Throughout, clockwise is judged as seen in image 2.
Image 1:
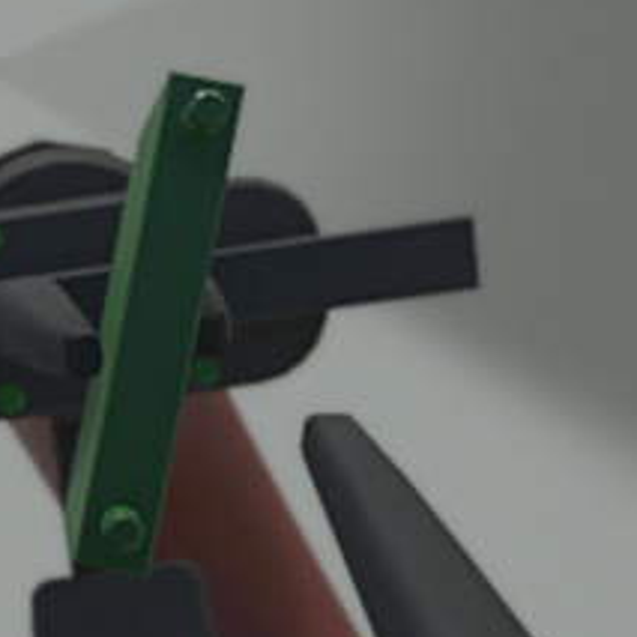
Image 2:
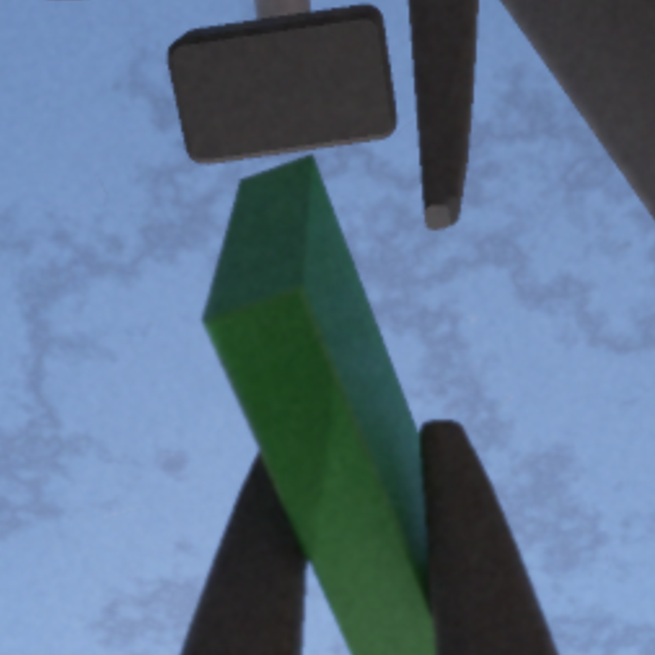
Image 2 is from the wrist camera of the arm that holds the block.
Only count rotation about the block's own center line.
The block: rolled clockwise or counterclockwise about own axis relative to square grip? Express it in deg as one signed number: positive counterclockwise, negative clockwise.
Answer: 19
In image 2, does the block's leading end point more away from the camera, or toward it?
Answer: away
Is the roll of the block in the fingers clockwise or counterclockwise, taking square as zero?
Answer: counterclockwise
